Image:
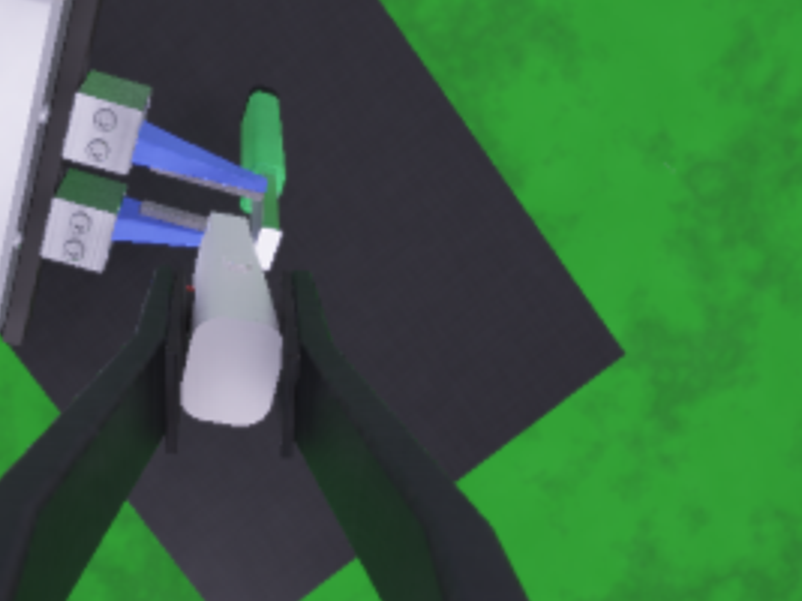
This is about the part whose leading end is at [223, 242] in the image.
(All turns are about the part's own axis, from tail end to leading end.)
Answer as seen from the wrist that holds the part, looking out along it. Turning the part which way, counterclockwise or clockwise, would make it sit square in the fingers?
counterclockwise

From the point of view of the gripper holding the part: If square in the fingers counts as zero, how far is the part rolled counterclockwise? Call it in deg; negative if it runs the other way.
-10
